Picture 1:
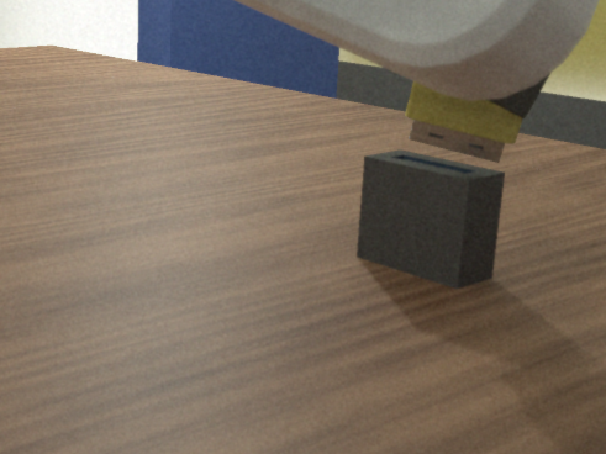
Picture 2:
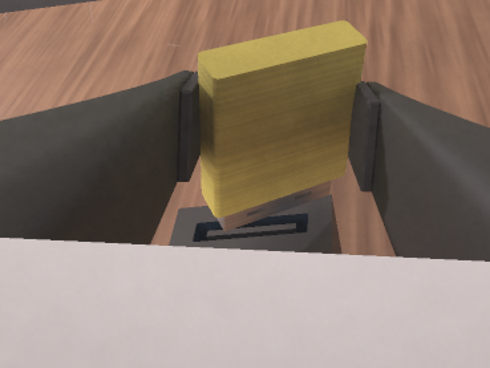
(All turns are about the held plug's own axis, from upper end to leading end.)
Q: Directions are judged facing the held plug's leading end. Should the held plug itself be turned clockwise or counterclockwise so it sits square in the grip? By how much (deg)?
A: Counterclockwise, 28 deg

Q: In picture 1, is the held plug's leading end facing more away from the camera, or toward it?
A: Away

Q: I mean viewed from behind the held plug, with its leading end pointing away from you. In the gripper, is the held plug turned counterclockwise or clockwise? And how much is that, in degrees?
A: Counterclockwise, 28 deg

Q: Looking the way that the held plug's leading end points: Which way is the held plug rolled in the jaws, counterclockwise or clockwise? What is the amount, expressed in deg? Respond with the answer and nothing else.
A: Counterclockwise, 28 deg

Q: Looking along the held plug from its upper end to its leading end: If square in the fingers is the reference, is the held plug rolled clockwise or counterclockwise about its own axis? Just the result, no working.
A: Counterclockwise
